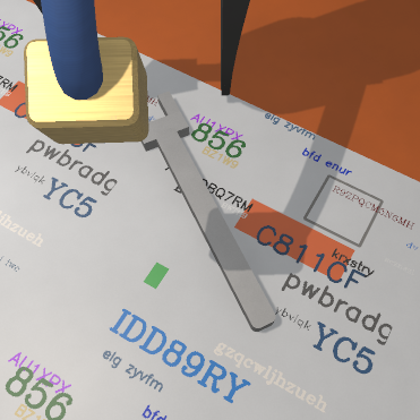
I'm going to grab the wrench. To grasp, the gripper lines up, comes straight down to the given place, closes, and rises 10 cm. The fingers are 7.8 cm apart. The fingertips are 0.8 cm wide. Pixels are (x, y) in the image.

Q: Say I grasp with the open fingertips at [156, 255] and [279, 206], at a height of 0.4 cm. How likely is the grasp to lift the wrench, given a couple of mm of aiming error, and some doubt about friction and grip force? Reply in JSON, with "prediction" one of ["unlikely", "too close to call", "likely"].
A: {"prediction": "likely"}
